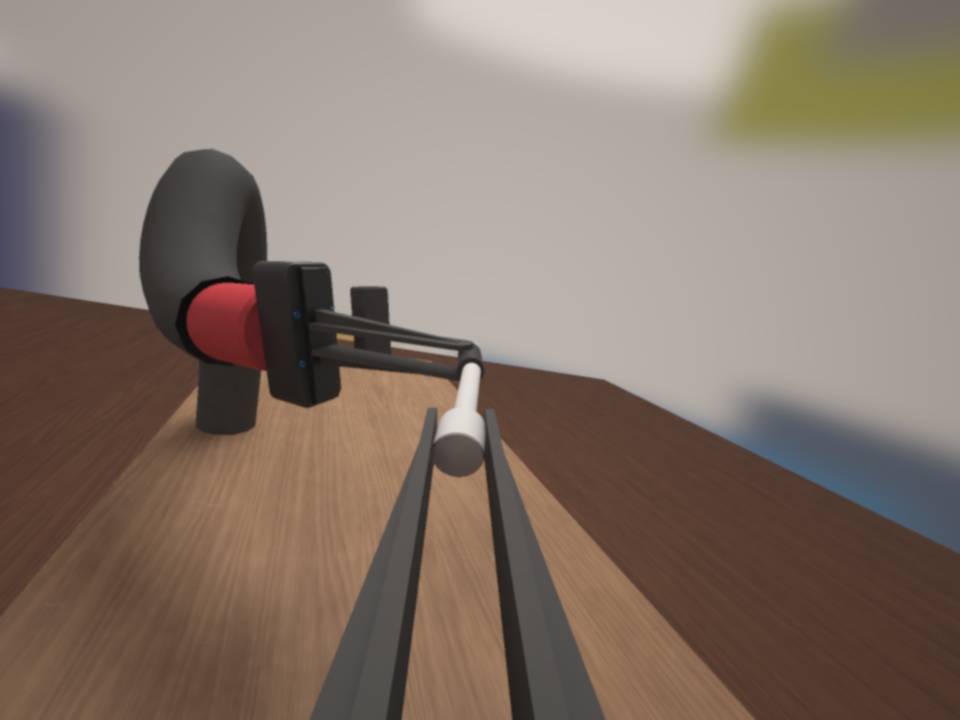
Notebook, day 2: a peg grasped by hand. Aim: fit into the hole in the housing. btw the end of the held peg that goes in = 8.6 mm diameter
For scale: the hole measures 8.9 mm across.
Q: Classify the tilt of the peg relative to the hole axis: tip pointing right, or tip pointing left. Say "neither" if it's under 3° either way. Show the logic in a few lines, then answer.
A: Tip at (471, 371)
50 mm back along its center line: (463, 421)
If it were straight, that would be at (475, 413)
The difference has a component of 12.8 px left
At about 2.75 px/mm, that's 12.8 / 2.75 = 4.7 mm
Its rear end leans asin(4.7 / 50) = 5° that way, so its tip points right
Answer: Right
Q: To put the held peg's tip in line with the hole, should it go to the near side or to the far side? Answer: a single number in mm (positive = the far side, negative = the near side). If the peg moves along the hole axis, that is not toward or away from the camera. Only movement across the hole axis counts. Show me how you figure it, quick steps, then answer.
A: Tip at (471, 371), hole at (470, 370)
Gap along the axis ≈ 7.3 mm
Pushed straight in, it lands at (471, 367)
Its miss has a component of 3.5 px to the near side
Scale that way ≈ 1.87 px/mm
Offset = 3.5 / 1.87 = 1.9 mm
Answer: 1.9
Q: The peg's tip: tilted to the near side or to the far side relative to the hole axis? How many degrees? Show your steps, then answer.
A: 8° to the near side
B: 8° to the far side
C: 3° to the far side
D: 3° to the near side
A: Tip at (471, 371)
50 mm back along its center line: (463, 421)
If it were straight, that would be at (475, 413)
The difference has a component of 7.5 px to the far side
At about 2.52 px/mm, that's 7.5 / 2.52 = 3.0 mm
Its rear end leans asin(3.0 / 50) = 3° that way, so its tip points to the near side
Answer: D
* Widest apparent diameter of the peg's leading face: 18 px
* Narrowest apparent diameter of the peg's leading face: 16 px
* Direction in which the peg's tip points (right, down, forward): [0.05, -0.35, 0.94]
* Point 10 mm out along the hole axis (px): (471, 377)
